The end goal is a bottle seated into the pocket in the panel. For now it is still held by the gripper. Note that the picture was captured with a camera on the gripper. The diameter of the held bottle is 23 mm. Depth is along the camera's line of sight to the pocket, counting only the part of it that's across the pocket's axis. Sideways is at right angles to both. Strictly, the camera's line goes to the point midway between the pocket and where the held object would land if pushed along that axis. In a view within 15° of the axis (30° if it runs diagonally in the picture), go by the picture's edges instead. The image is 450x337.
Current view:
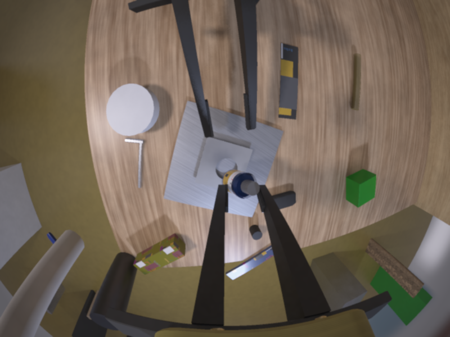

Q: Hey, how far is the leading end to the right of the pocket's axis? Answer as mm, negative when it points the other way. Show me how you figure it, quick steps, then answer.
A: Leading end at [231, 180], pocket at [226, 169]
Gap along the axis ≈ 35.5 mm
Pushed straight in, it lands at [226, 170]
Its miss has a component of 0.7 px to the left
Scale that way ≈ 0.84 px/mm
Offset = 0.7 / 0.84 = 0.8 mm
So: -0.8

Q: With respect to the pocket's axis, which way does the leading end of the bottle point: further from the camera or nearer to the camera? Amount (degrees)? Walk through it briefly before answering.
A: Leading end at [231, 180]
30 mm back along its center line: [244, 185]
If it were straight, that would be at [237, 192]
The difference has a component of 1.9 px nearer to the camera
At about 1.04 px/mm, that's 1.9 / 1.04 = 1.8 mm
Its tail end leans asin(1.8 / 30) = 3° that way, so its leading end points further from the camera
So: further, 3°

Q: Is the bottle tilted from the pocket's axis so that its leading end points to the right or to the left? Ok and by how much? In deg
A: left, 16°

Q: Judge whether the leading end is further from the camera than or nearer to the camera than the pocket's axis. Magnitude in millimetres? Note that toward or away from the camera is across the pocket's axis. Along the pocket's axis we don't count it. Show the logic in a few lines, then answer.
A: Leading end at [231, 180], pocket at [226, 169]
Gap along the axis ≈ 35.5 mm
Pushed straight in, it lands at [226, 170]
Its miss has a component of 0.9 px further from the camera
Scale that way ≈ 0.8 px/mm
Offset = 0.9 / 0.8 = 1.1 mm
So: further, 1.1 mm

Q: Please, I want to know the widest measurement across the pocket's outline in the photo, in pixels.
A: 22 px

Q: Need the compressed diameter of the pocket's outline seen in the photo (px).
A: 21 px

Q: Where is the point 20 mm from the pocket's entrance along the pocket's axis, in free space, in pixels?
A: [229, 174]

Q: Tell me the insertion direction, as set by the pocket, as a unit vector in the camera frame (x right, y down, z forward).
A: [-0.14, -0.28, 0.95]

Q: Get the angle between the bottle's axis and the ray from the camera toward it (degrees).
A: 24°

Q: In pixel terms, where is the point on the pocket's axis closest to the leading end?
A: [231, 179]
